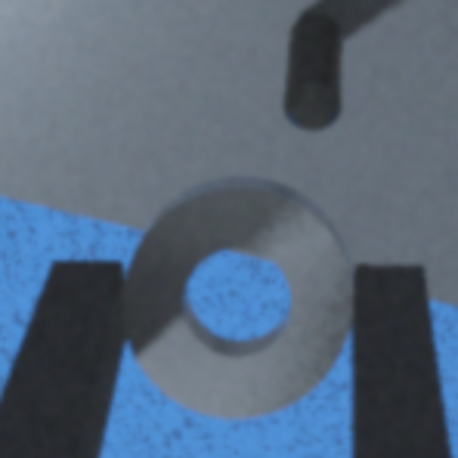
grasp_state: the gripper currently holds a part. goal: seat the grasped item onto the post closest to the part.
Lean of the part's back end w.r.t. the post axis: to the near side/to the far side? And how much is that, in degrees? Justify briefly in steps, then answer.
If it were straight, the part would be seen about 43° from end-on
It's seen about 22° from end-on
Its back end leans 43 - 22 = 21° to the near side, so its leading end points to the far side
Answer: near side, 21°
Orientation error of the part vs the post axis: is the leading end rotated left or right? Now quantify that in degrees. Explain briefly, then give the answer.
Leading end at (241, 287)
10 mm back along its center line: (233, 320)
If it were straight, that would be at (234, 347)
The difference has a component of 2.6 px left
At about 8.08 px/mm, that's 2.6 / 8.08 = 0.3 mm
Its back end leans asin(0.3 / 10) = 2° that way, so its leading end points right
Answer: right, 2°
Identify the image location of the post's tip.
(312, 114)
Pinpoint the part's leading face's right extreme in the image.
(352, 295)
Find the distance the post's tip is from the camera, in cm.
20.4 cm
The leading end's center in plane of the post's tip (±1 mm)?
no
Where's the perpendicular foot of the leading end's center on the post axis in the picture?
(303, 289)
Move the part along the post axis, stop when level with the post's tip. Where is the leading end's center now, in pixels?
(261, 112)
